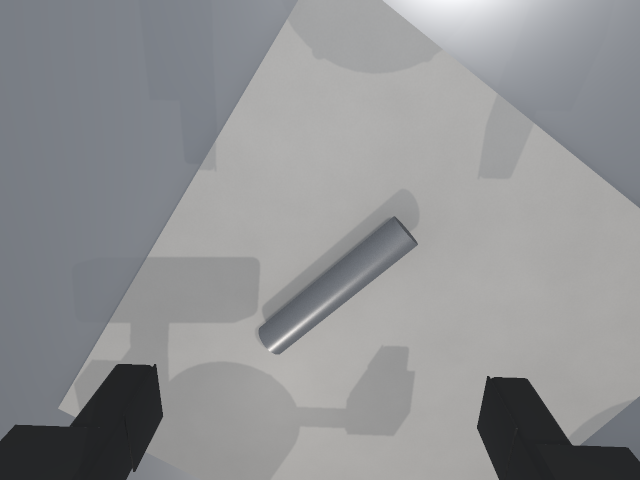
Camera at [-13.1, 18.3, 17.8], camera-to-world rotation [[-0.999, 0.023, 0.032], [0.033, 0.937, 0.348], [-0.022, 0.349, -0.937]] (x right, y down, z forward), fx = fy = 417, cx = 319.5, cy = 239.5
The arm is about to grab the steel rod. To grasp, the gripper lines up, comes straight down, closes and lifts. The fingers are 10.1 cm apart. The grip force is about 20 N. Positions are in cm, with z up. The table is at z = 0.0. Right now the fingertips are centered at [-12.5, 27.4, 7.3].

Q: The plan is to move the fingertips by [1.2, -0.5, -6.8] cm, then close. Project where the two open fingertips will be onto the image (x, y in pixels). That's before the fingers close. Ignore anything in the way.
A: [188, 282] and [406, 289]

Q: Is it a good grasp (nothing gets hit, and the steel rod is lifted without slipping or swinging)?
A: Yes
